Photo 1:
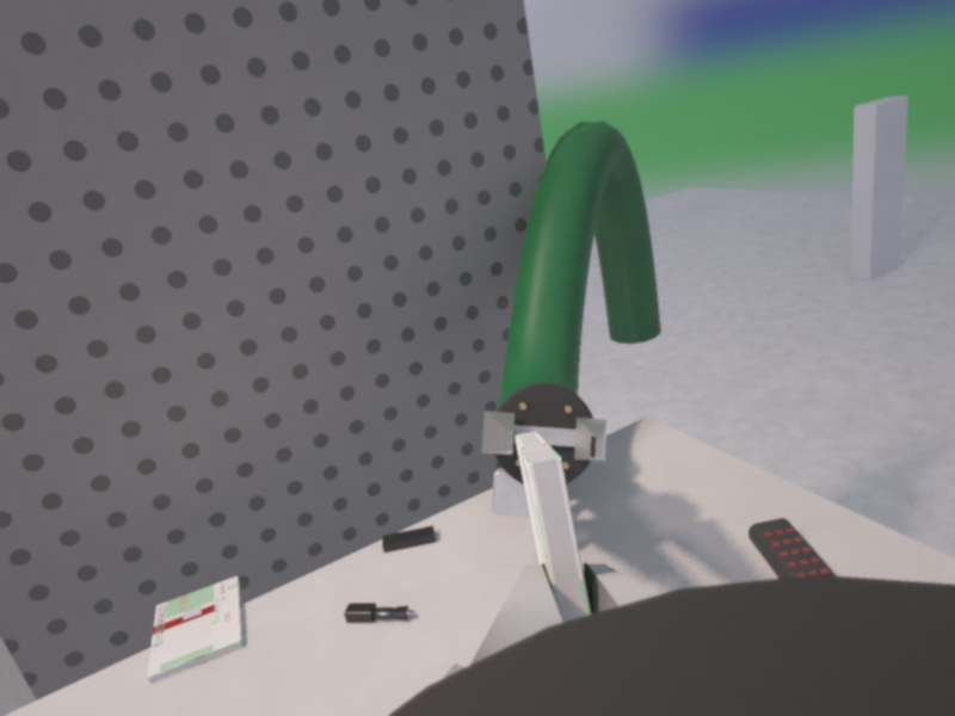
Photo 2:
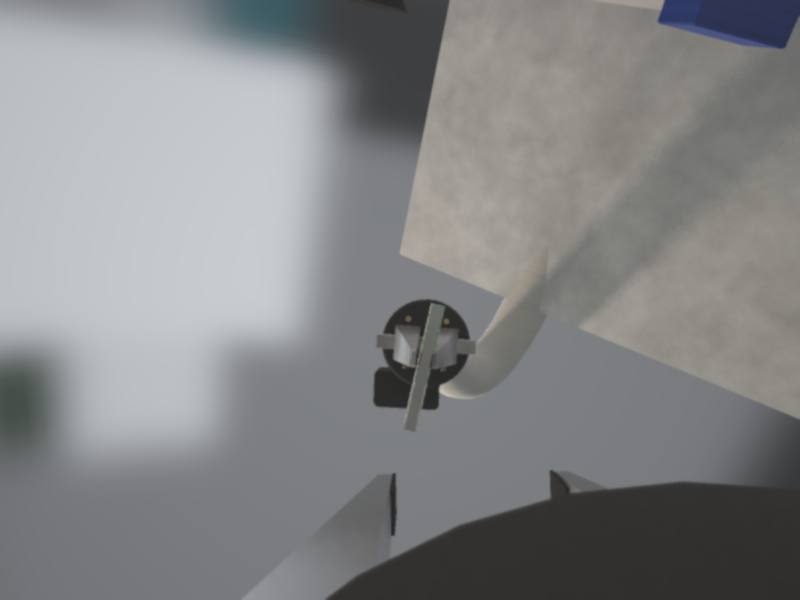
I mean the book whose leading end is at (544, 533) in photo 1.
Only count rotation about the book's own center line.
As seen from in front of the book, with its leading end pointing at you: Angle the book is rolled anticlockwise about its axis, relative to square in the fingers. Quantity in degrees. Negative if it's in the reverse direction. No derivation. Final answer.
-9
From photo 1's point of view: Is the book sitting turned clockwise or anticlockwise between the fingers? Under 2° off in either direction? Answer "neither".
Anticlockwise
